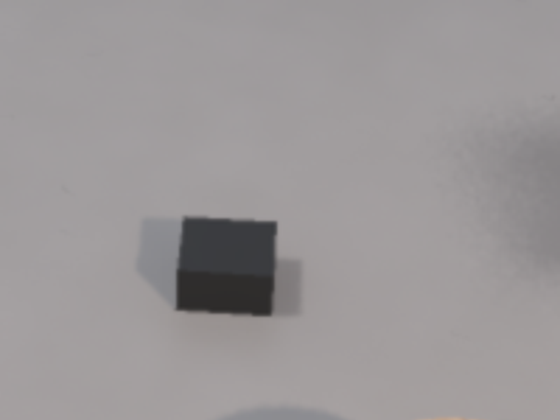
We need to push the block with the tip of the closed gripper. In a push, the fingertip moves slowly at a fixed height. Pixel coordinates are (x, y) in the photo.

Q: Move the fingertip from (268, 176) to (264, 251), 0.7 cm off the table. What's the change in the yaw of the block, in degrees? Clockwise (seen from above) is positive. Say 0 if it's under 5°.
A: 36
